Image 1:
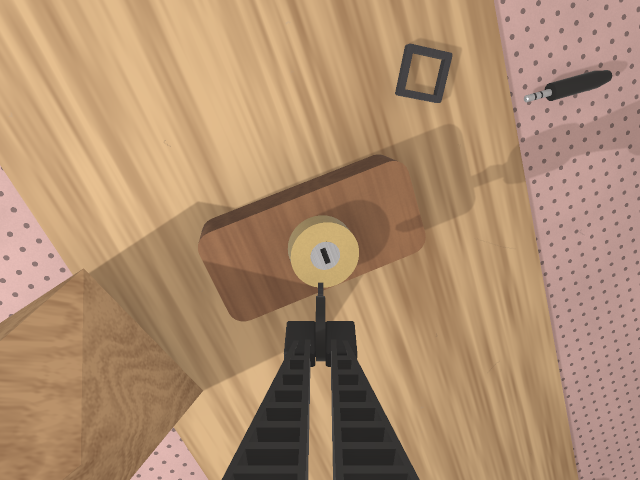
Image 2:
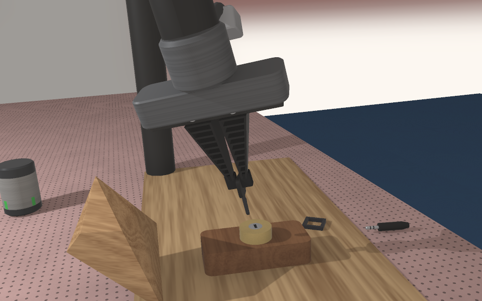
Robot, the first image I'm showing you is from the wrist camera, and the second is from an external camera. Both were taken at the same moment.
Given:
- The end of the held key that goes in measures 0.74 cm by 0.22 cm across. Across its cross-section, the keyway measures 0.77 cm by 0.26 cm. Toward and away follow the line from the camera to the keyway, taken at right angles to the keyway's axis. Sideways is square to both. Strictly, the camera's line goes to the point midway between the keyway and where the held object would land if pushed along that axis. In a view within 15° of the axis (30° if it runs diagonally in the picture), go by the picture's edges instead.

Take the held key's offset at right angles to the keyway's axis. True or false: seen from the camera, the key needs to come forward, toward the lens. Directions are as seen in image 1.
True

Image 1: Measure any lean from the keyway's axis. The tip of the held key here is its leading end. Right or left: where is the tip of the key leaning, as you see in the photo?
right

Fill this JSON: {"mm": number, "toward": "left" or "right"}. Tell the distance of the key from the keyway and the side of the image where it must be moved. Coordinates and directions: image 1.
{"mm": 7.3, "toward": "right"}

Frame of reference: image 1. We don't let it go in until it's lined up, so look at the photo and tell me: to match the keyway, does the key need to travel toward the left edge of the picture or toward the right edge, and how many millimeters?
Toward the right edge, 7.3 mm

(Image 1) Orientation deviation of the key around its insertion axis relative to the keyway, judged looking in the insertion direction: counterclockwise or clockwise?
clockwise
